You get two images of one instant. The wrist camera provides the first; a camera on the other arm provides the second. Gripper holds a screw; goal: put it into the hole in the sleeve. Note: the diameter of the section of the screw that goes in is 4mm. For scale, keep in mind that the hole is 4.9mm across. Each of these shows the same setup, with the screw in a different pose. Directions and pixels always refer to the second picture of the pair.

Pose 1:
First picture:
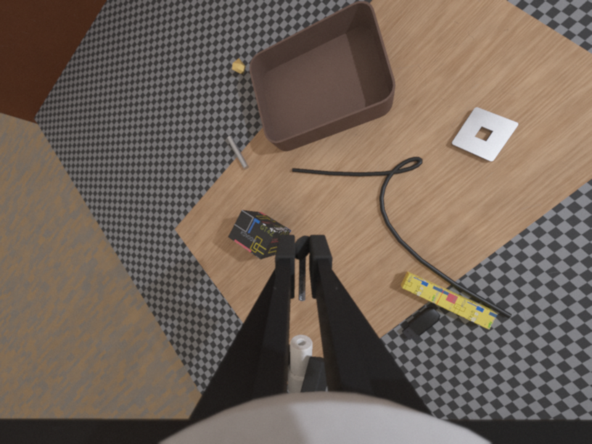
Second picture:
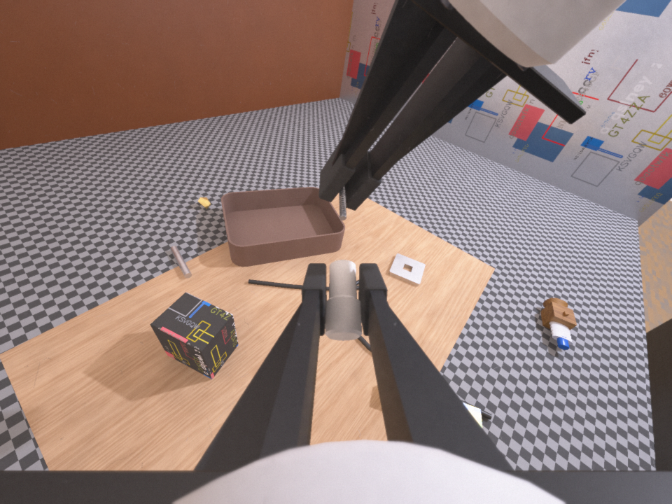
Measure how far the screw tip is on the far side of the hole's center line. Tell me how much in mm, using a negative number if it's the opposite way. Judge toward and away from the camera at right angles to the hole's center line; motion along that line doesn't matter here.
-1.1

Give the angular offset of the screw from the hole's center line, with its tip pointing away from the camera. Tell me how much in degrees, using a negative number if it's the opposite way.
-2
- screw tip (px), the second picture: (343, 218)

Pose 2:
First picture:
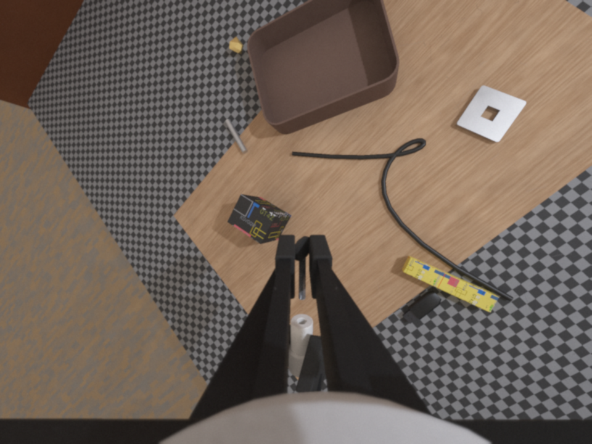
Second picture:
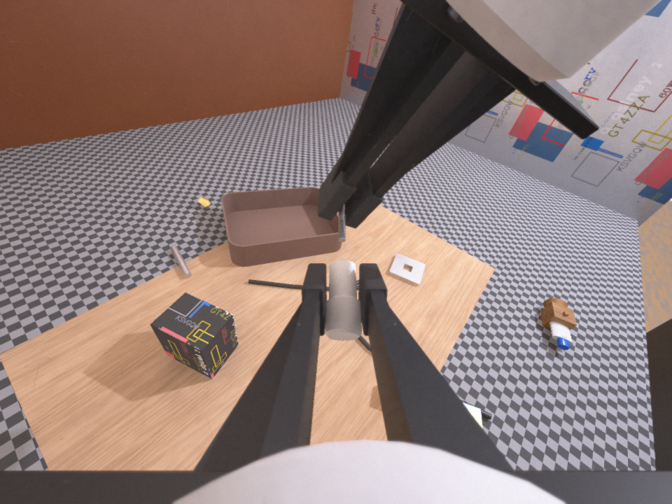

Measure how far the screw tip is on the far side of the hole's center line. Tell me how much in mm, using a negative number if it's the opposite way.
0.0

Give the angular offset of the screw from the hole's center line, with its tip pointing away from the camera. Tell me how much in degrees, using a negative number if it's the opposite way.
0
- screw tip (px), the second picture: (342, 240)

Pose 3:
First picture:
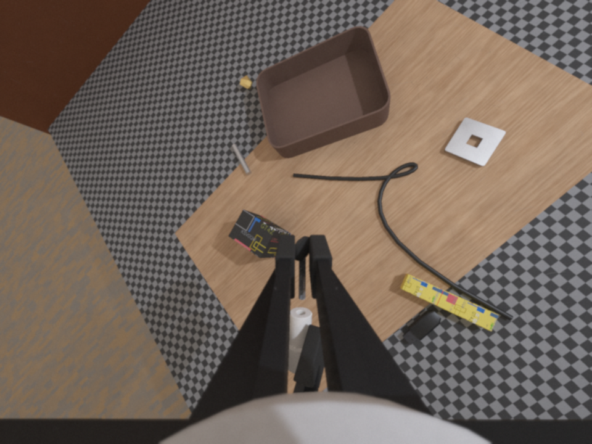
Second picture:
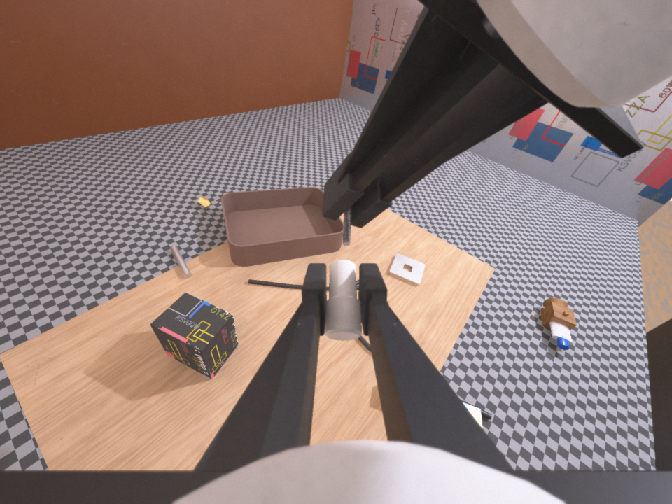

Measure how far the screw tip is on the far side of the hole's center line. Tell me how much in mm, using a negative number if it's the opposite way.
-3.2

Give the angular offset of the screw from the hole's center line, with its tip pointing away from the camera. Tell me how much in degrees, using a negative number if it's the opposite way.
8
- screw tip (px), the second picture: (346, 244)
